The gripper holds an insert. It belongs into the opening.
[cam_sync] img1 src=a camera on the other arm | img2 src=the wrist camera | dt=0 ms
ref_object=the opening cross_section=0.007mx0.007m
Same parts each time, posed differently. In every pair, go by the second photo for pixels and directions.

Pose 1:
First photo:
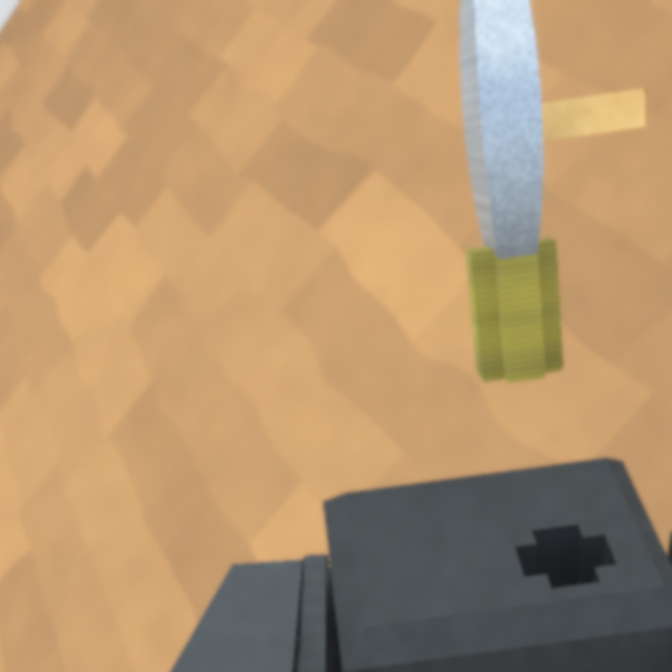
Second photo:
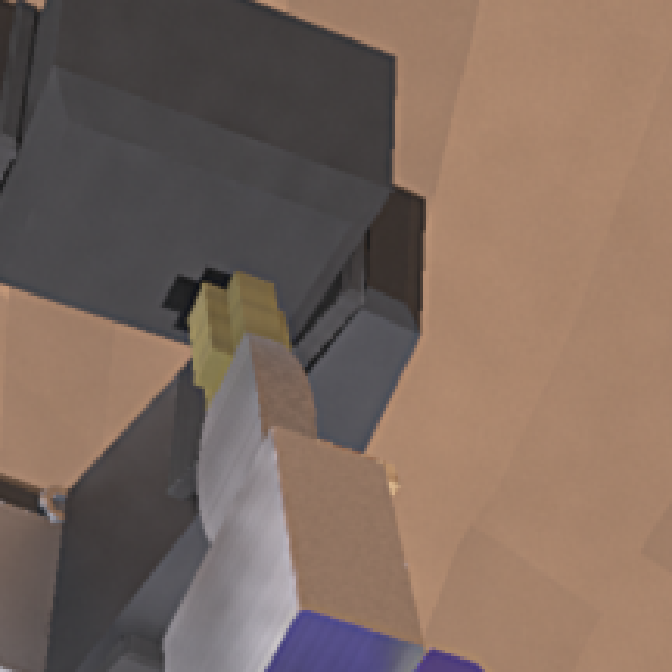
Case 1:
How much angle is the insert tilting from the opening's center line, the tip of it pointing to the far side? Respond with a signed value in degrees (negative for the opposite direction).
19

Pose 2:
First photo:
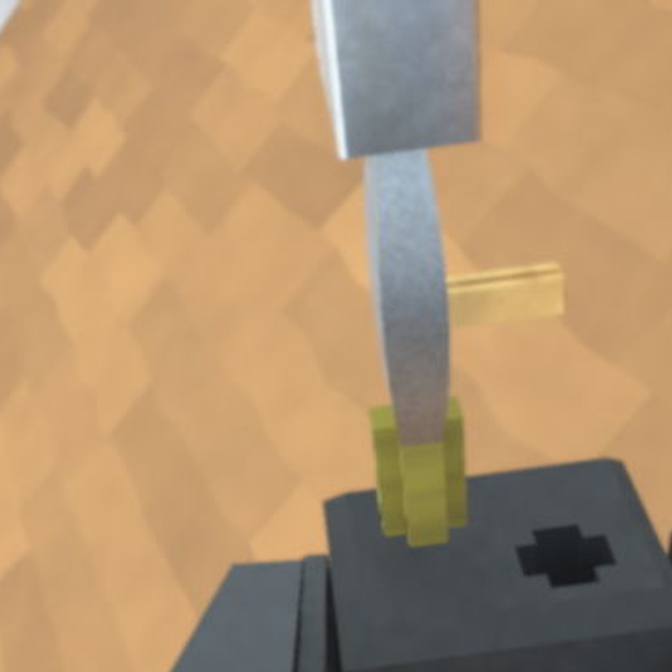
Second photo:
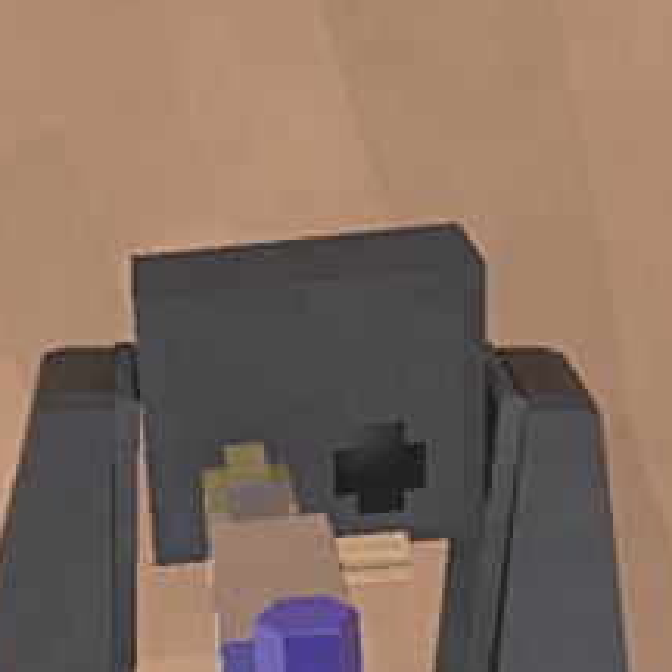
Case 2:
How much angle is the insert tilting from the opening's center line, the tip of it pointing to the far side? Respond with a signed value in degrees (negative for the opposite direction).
0

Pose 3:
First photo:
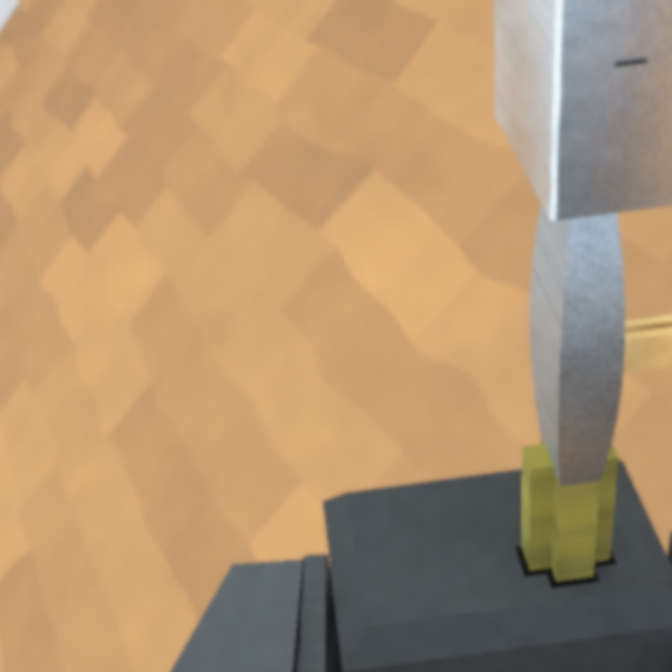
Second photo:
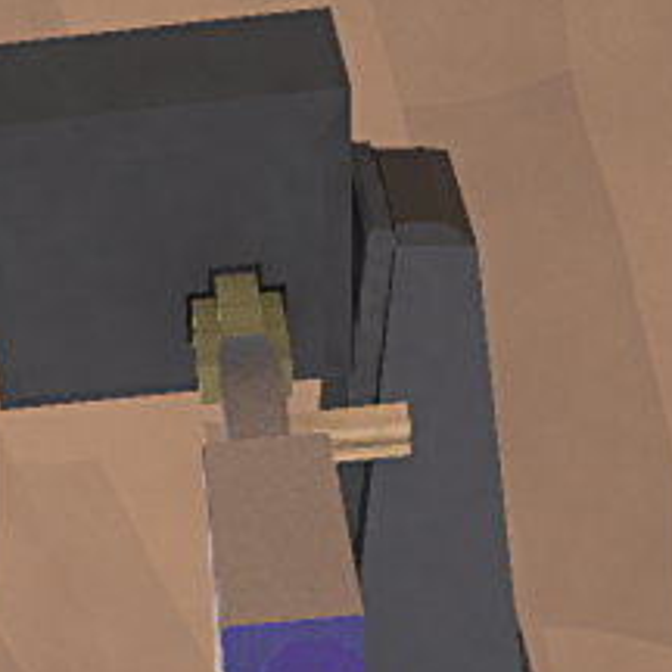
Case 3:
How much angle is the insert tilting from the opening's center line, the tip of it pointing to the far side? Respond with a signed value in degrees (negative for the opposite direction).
0
